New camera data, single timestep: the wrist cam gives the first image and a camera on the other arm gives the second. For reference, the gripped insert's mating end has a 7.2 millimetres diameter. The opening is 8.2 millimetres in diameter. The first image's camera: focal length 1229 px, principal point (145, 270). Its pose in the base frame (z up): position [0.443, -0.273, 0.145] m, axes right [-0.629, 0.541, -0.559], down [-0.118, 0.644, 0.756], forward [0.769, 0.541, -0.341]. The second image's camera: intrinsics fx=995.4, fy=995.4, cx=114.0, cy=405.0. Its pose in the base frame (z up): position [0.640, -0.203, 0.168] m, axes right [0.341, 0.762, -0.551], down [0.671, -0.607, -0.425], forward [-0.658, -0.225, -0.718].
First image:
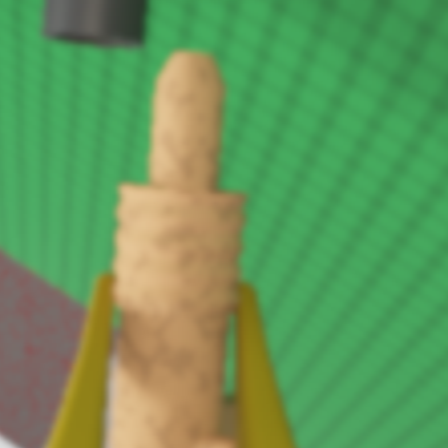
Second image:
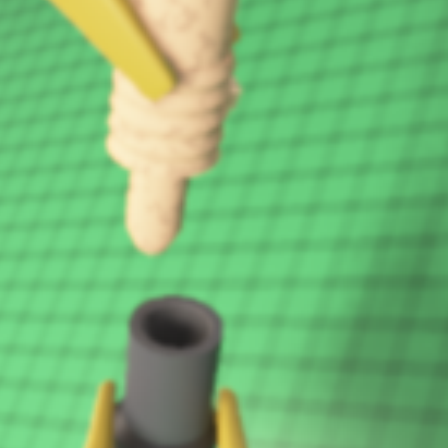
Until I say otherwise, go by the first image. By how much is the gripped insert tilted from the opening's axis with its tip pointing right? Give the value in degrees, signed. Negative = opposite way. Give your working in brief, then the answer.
Tip at (193, 54)
30 mm back along its center line: (173, 337)
If it were straight, that would be at (163, 337)
The difference has a component of 9.9 px right
At about 9.36 px/mm, that's 9.9 / 9.36 = 1.1 mm
Its back end leans asin(1.1 / 30) = 2° that way, so its tip points left
Answer: -2
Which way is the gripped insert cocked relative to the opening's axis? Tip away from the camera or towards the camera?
Towards
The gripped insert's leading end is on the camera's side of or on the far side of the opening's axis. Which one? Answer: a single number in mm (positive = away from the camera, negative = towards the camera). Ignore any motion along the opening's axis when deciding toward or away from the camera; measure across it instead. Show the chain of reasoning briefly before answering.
The first image: tip at (193, 54), opening at (92, 41)
The second image: tip at (152, 244), opening at (176, 324)
Let g be the gap along the axis, d the offset away from the first image's camera, and s the offset to the right in the first image
s ≈ 11.0 mm
In the first image it looks 0.2 mm out along the axis: 0.99 g + 0.11 d = 0.2
In the second image it looks -4.3 mm across the axis (right is positive): 0.9 d + 0.43 s = -4.3
Solving: g = 1.3 mm, d = -10.0 mm
Answer: -10.0
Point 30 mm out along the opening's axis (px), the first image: (66, 305)
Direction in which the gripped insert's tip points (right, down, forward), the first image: [0.07, -0.99, -0.10]
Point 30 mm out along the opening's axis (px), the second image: (201, 95)
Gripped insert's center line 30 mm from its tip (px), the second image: (181, 18)
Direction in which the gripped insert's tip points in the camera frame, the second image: [-0.08, 0.72, 0.69]
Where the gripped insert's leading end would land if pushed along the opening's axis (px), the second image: (151, 252)
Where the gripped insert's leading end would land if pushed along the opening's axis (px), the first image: (195, 41)
